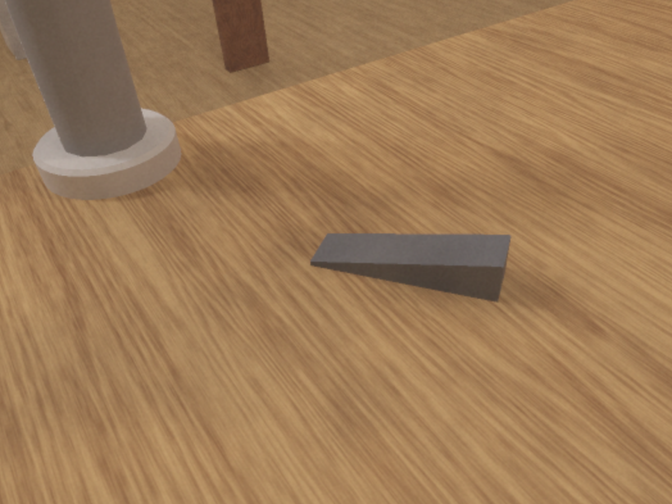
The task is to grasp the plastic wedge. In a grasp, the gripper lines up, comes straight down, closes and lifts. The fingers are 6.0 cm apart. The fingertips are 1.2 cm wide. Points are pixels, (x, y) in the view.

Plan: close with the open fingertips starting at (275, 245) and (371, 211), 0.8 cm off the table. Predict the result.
A finger catches its edge, and pushes it aside.
